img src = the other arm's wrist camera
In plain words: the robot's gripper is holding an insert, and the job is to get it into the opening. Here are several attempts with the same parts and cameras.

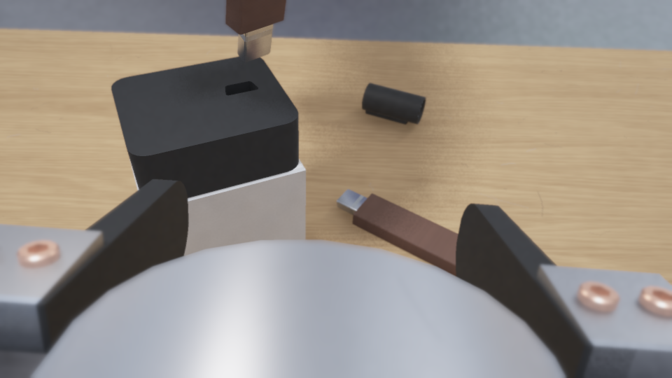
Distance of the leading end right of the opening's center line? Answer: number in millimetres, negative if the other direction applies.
+5.1

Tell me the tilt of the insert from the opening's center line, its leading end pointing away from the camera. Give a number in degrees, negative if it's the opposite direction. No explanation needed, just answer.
+5.3

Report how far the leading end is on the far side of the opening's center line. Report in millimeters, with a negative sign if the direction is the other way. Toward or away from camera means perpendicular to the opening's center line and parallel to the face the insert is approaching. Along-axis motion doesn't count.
-1.9
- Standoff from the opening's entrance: 14.2 mm

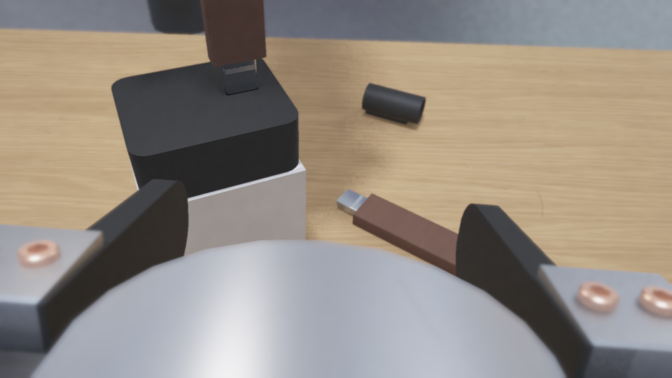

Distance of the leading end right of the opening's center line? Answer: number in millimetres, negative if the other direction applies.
0.0

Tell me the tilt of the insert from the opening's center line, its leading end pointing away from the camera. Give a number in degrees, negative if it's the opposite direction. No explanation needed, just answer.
0.0

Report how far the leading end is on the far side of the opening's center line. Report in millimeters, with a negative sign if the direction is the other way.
0.0
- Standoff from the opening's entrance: 0.1 mm

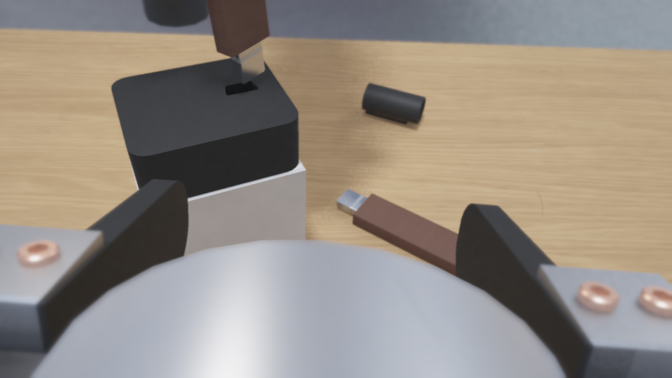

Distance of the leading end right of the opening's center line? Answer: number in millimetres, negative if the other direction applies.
+3.4

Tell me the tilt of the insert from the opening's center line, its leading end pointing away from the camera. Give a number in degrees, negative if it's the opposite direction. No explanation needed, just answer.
-1.2

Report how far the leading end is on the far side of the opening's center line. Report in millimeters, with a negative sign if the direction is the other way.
+1.0
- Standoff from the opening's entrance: 4.4 mm

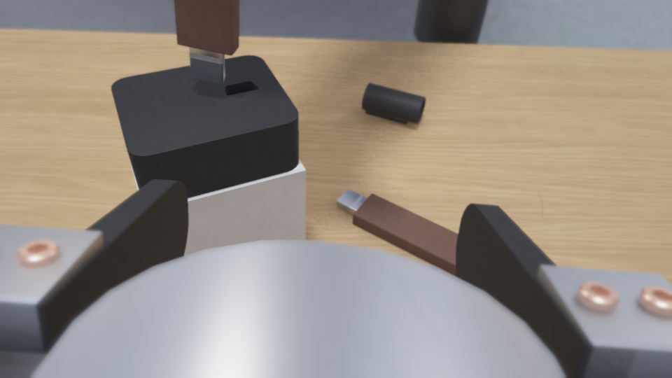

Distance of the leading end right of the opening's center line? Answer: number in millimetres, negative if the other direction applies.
-10.2

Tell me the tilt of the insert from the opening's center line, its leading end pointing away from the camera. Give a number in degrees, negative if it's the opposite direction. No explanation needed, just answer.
-1.2

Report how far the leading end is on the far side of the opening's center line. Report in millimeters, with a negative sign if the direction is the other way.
-2.7
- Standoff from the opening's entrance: 6.5 mm

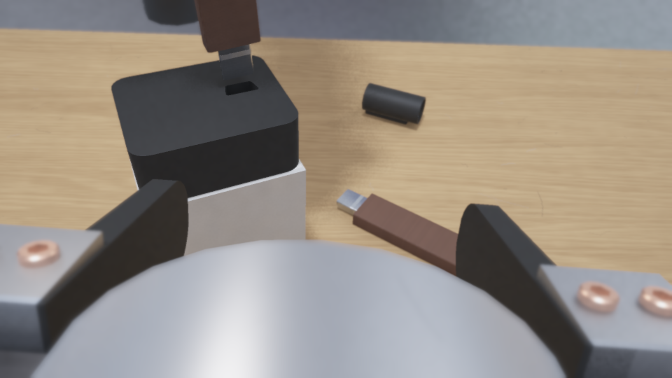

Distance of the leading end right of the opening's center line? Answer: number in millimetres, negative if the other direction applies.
-0.8

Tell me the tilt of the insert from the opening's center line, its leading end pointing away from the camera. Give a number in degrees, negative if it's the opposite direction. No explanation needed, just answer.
+0.8

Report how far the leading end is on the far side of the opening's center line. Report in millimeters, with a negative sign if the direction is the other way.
+4.2
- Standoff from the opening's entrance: 3.5 mm

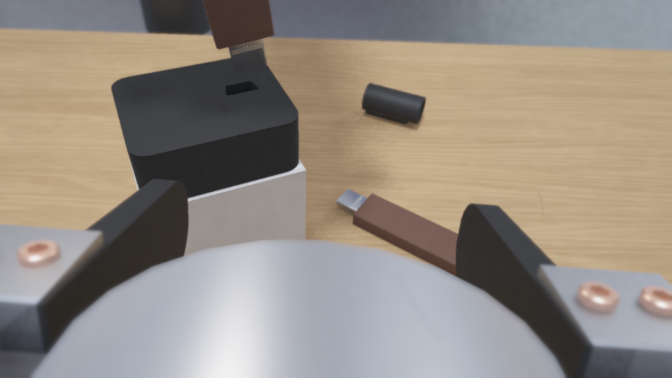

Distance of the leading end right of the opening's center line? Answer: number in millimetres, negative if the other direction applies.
+3.9

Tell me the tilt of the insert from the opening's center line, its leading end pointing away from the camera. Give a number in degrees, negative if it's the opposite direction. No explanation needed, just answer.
+11.3

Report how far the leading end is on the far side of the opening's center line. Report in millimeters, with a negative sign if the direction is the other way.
-4.0
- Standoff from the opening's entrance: 11.5 mm

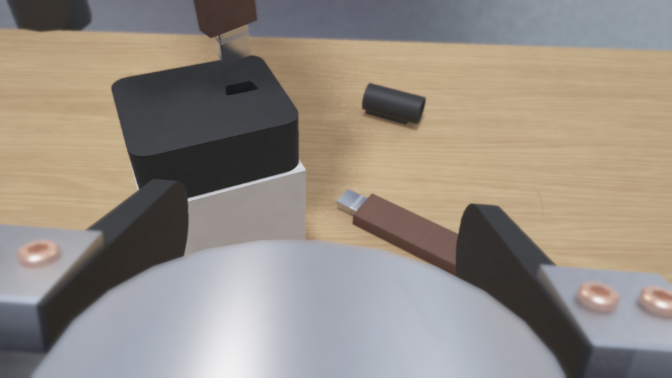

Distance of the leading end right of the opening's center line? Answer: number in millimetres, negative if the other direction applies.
-1.2

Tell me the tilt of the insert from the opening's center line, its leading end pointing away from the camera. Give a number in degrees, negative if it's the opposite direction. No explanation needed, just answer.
+0.9

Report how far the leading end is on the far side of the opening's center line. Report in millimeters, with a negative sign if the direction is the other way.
+4.8
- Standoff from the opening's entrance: 9.6 mm

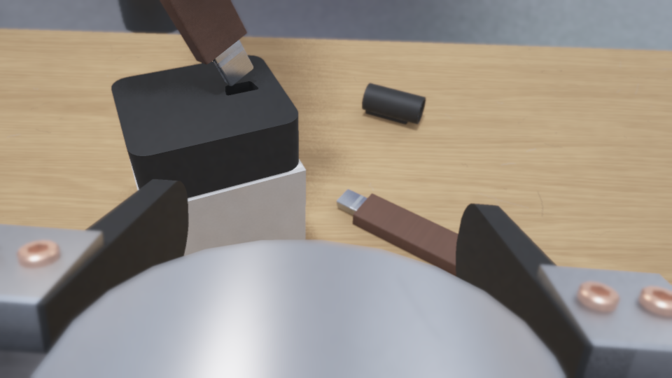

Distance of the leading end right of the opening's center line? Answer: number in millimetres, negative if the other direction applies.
-0.3

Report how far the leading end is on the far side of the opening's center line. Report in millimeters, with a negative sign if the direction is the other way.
+1.6
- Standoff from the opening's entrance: 4.0 mm
